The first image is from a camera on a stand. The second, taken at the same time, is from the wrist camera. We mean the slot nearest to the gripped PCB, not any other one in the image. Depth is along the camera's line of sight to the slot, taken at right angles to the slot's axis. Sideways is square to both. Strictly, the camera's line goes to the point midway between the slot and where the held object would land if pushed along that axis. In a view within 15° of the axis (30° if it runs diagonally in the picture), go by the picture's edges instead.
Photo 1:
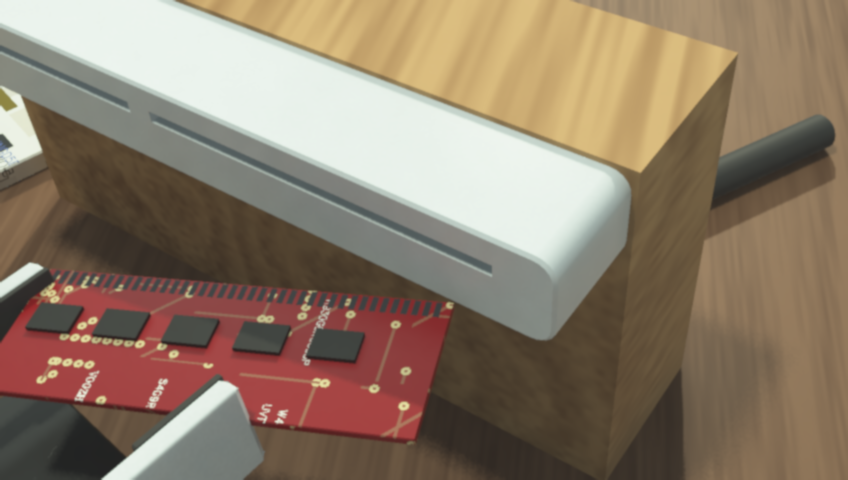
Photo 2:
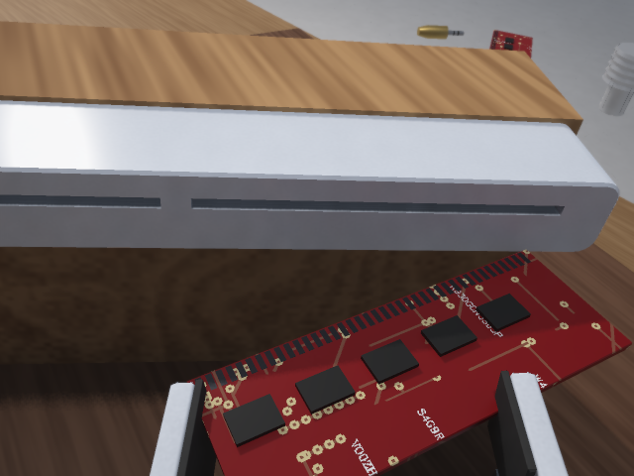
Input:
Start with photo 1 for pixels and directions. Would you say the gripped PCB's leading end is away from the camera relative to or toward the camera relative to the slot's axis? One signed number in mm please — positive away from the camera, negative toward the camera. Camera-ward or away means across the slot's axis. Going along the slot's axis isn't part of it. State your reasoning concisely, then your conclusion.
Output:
Photo 1: leading end at (243,287), slot at (305,187)
Photo 2: leading end at (376,309), slot at (385,207)
Let g be the gap along the axis, d the offset away from photo 1's camera, and s the offset downward in photo 1
s ≈ 6.0 mm
In photo 1 it looks 21.6 mm out along the axis: 0.85 g + 0.53 d - 0.01 s = 21.6
In photo 2 it looks -7.7 mm across the axis (right is positive): -0.88 d + 0.48 s = -7.7
Solving: g = 18.0 mm, d = 12.0 mm
=> 12.0

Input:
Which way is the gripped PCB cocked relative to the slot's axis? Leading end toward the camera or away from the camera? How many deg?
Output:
15° away

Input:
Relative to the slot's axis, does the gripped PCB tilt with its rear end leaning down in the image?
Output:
yes

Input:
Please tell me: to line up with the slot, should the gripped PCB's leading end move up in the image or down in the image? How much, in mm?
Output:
6.0 mm up

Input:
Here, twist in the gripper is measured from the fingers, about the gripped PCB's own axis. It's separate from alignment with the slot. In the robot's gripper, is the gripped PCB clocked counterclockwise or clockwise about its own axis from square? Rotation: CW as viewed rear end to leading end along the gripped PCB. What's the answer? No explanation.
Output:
clockwise

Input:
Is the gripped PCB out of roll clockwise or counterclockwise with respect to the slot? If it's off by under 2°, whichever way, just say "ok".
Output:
counterclockwise

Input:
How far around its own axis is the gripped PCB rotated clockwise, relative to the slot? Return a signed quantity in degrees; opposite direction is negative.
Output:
-4
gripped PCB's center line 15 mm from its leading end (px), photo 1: (215,345)
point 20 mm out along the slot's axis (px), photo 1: (235,250)
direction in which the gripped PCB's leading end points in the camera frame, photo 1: [0.23, -0.68, 0.70]
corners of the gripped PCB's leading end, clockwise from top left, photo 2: (196,376), (519,251), (517,256), (197,381)
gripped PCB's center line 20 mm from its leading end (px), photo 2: (431,381)
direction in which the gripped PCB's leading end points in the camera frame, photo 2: [-0.46, -0.60, 0.66]
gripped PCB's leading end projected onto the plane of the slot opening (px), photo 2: (363,251)
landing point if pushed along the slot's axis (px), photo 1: (303,231)

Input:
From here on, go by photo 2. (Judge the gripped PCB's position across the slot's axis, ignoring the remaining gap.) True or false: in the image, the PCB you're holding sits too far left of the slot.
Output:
True

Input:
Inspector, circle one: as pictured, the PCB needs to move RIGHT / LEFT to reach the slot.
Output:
Right
